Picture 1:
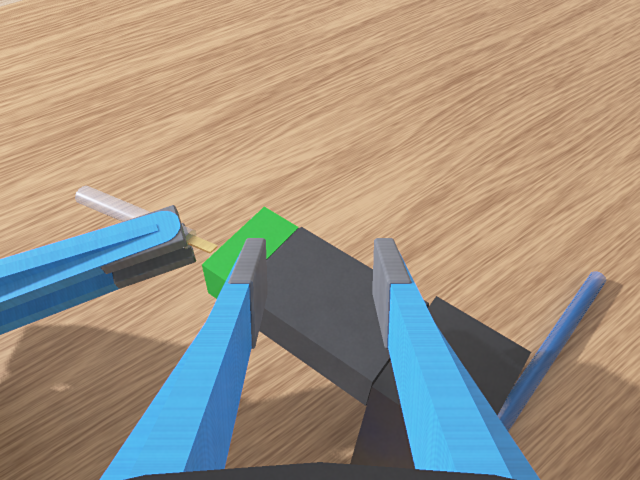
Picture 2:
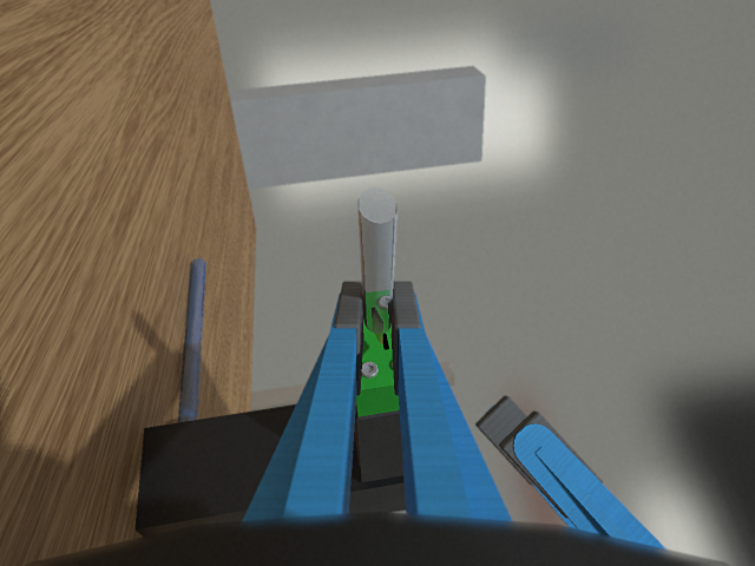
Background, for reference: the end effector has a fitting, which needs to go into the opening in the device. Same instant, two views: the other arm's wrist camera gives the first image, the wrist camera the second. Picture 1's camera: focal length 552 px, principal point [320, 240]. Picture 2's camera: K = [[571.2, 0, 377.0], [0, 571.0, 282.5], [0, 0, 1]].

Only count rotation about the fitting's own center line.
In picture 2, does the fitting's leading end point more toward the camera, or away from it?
away
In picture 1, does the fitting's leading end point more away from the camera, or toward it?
toward
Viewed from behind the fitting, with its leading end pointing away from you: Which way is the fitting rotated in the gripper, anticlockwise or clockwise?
anticlockwise
